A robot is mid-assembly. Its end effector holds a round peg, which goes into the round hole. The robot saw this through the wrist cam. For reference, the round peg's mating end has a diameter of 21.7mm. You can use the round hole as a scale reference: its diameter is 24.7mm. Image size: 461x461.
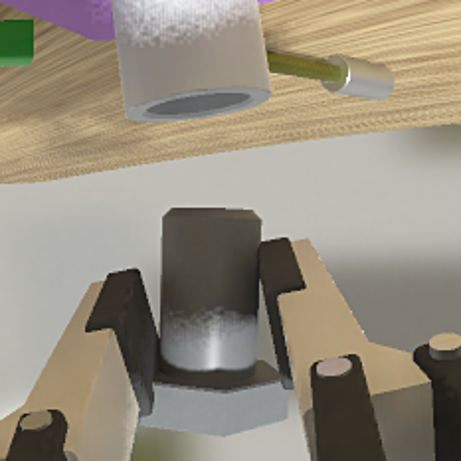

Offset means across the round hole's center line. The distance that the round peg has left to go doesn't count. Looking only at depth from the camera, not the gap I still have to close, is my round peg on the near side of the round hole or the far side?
It's on the near side.
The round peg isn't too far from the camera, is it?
No, it isn't.
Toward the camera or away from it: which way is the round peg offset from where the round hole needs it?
Toward
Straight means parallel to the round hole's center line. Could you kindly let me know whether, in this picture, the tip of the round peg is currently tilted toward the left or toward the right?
The tip is tilted toward the right.
